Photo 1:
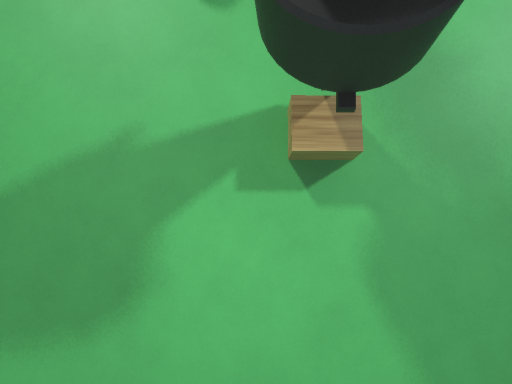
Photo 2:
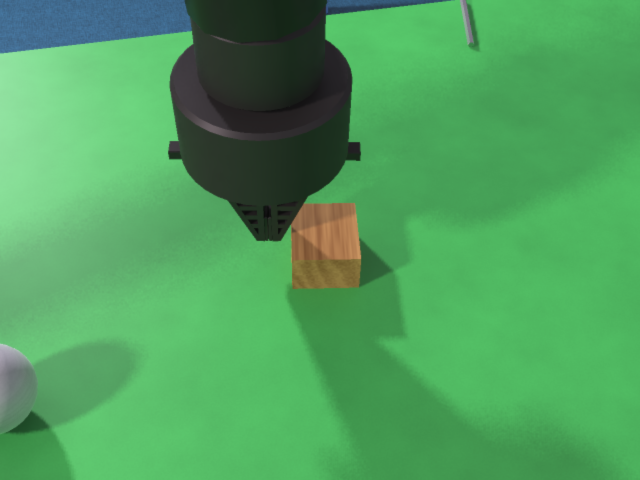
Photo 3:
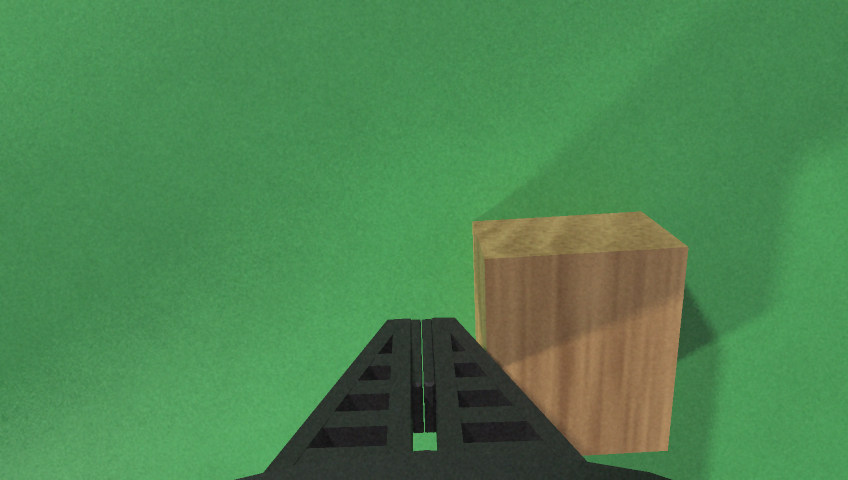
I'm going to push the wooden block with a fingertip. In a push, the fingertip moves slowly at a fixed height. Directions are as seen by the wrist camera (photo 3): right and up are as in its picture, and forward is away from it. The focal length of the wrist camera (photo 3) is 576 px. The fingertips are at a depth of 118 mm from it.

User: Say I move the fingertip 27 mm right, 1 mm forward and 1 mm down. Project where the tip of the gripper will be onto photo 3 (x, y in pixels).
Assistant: [553, 347]

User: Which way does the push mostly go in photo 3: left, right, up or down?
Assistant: right

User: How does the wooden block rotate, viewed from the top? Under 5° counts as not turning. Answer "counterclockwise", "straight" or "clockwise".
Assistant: straight

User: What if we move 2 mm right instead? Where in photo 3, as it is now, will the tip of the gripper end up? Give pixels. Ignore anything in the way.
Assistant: [433, 341]

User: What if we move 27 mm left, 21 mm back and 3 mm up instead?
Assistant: [258, 347]

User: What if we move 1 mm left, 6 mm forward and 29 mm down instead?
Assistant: [415, 474]
